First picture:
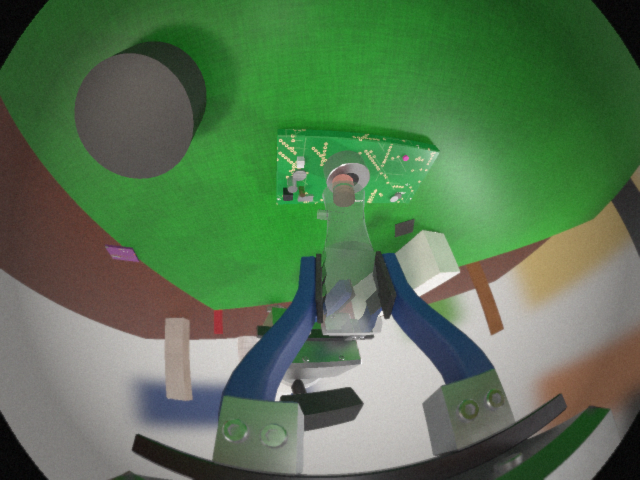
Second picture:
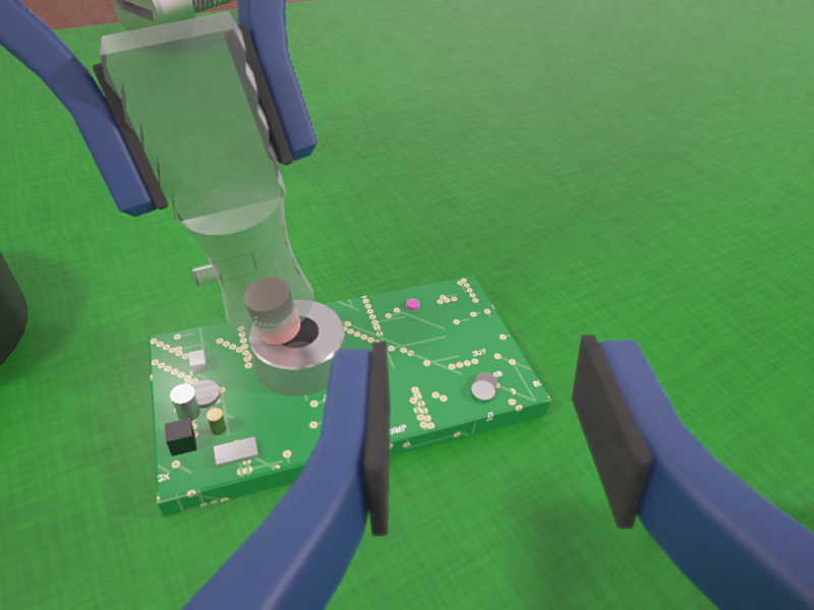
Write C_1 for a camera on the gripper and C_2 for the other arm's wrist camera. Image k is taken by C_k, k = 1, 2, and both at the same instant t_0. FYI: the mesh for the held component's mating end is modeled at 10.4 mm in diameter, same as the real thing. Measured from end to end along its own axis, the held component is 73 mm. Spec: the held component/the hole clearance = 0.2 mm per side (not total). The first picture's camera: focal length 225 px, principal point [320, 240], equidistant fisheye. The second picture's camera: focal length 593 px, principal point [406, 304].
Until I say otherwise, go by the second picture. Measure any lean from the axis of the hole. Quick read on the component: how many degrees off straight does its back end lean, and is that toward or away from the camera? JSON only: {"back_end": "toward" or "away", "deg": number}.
{"back_end": "toward", "deg": 4}

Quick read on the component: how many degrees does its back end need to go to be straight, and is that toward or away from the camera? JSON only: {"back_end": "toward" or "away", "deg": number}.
{"back_end": "away", "deg": 4}

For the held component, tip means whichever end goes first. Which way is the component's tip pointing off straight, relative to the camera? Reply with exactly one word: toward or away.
away

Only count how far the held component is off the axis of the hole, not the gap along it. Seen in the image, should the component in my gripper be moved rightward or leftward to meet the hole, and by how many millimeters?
Rightward, 4.0 mm

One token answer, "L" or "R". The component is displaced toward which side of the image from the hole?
L

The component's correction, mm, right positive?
4.0 mm

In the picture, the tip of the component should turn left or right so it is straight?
left

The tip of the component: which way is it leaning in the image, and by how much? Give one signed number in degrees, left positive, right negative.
-9°

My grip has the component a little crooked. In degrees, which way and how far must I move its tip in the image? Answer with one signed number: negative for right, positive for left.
9°
